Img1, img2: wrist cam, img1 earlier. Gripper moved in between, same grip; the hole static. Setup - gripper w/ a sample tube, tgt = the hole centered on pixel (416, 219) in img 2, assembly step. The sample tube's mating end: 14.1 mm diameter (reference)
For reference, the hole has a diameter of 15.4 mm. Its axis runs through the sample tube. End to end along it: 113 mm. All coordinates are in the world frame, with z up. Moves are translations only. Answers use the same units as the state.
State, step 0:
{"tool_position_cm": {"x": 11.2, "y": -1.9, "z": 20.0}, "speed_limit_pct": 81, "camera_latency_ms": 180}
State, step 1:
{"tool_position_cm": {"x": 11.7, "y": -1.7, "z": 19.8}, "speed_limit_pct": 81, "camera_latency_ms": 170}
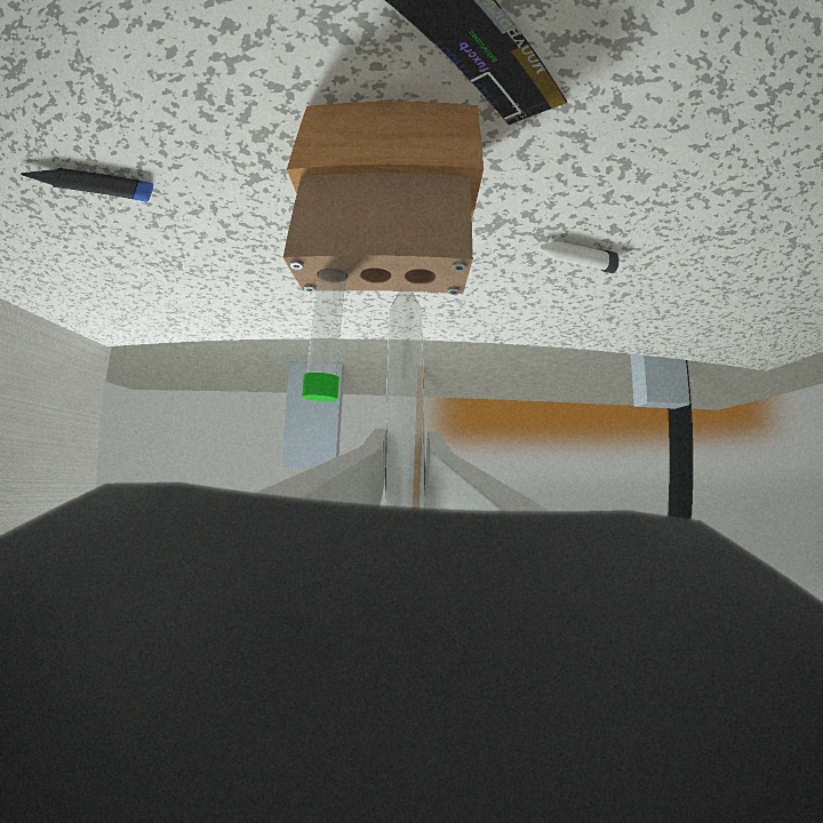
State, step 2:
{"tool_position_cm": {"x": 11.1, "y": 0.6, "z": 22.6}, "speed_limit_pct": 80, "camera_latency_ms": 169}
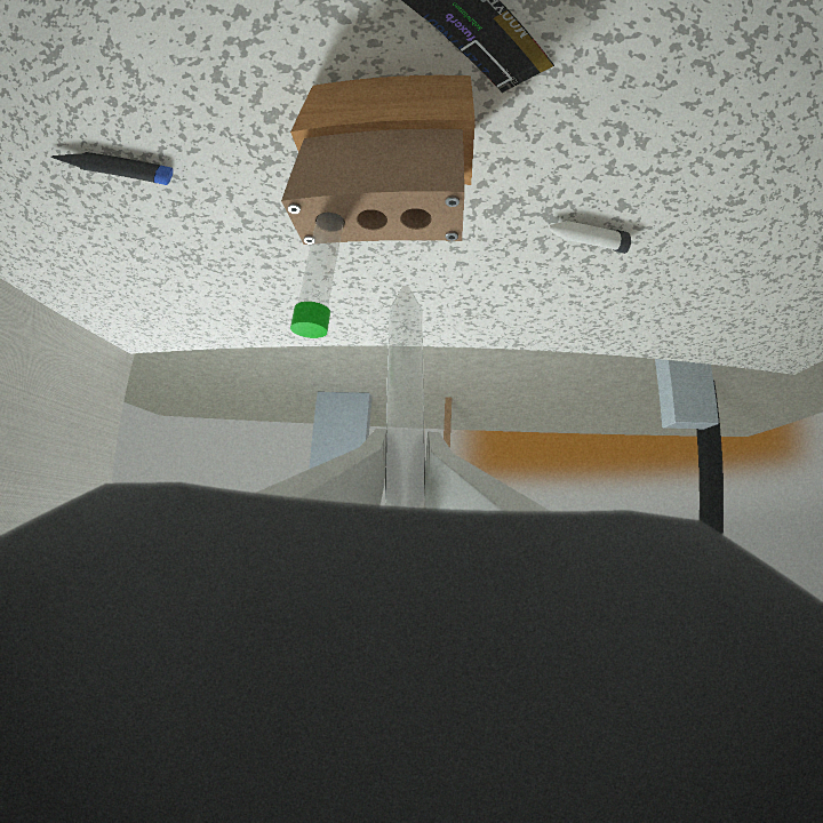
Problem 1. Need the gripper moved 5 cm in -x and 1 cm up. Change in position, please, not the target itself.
{"x": -5.0, "y": 0.0, "z": 1.0}
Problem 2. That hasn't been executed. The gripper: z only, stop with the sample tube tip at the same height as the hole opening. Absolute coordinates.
{"x": 11.1, "y": 0.6, "z": 18.5}
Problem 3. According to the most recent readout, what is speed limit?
80%
